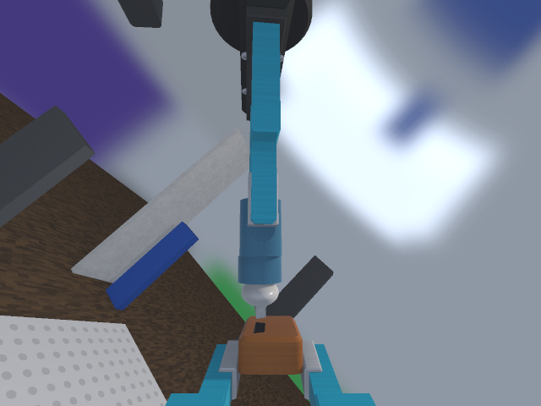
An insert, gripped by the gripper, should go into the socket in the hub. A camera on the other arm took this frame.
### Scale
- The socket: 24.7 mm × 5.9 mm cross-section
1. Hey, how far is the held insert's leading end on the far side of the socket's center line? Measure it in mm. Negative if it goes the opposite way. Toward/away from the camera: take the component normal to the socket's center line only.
-3
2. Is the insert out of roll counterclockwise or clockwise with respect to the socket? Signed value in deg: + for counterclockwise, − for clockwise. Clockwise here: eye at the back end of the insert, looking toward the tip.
5
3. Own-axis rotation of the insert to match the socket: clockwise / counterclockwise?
clockwise
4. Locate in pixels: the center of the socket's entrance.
(259, 327)
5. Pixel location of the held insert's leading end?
(259, 313)
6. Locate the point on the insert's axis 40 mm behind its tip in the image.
(259, 240)
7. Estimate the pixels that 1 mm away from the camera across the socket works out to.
0.5
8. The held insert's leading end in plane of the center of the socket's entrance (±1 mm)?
no
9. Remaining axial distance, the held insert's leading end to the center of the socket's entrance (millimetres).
8 mm
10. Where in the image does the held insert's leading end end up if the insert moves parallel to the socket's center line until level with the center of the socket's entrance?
(259, 328)
